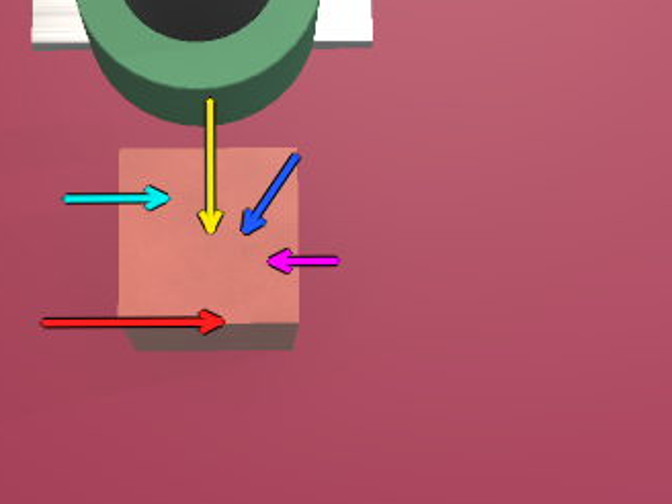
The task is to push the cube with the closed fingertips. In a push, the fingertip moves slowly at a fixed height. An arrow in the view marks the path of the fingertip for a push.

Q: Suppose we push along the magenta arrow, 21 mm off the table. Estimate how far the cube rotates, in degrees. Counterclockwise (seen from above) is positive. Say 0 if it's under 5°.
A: 0
